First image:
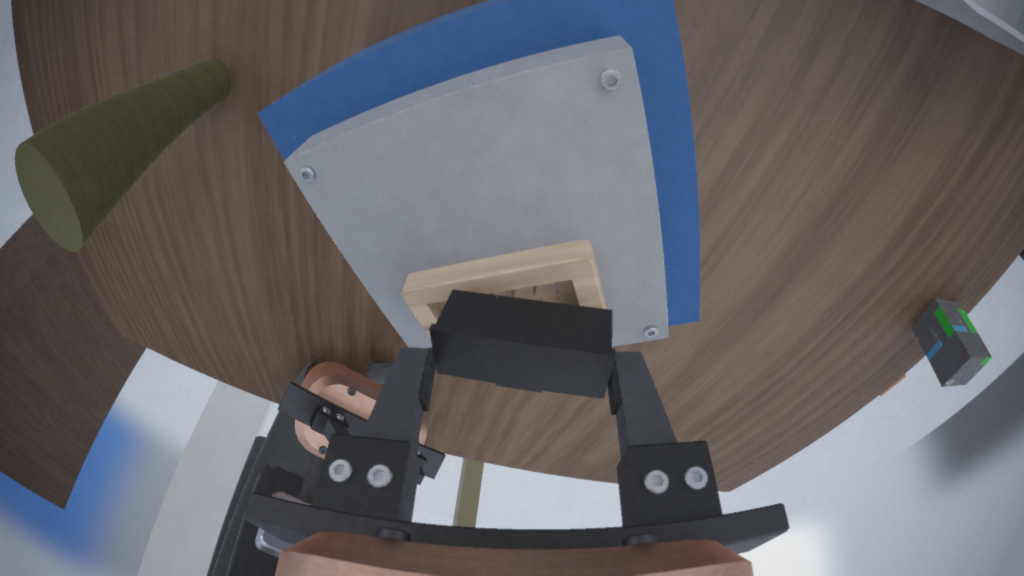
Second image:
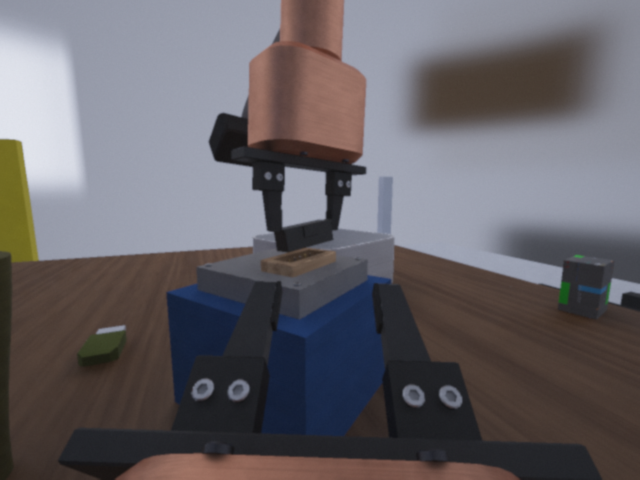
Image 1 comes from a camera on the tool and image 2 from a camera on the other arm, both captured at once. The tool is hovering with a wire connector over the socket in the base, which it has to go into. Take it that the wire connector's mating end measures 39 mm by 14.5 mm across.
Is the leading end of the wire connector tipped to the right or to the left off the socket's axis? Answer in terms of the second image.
right
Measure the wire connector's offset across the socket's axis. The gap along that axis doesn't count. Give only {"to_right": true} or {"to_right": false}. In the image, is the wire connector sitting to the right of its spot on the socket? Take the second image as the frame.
{"to_right": true}
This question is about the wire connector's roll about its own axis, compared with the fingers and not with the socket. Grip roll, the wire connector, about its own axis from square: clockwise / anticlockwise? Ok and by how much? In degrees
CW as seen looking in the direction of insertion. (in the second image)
0 deg
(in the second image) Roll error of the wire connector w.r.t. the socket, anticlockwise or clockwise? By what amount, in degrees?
17 deg clockwise
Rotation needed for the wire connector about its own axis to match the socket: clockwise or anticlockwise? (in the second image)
anticlockwise
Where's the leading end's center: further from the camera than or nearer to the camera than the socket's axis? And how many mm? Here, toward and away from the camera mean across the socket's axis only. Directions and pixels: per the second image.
7 mm further
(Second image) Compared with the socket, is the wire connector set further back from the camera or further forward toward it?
Further back
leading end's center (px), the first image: (530, 321)
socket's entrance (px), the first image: (504, 312)
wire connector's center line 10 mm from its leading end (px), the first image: (523, 349)
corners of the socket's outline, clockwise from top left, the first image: (426, 304), (572, 279), (583, 320), (449, 339)
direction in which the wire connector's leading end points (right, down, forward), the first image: [0.19, -0.60, 0.77]
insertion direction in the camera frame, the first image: [0.09, -0.69, 0.72]
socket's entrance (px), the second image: (300, 255)
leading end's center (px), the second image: (306, 245)
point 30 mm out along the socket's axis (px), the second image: (300, 211)
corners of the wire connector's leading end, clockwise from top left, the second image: (277, 251), (320, 239), (333, 240), (288, 252)
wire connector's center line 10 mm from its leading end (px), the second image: (303, 231)
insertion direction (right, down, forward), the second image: [0.00, 0.99, 0.15]
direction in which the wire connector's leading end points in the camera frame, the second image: [0.14, 0.98, 0.14]
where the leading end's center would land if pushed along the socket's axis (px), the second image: (306, 253)
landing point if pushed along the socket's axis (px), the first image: (531, 305)
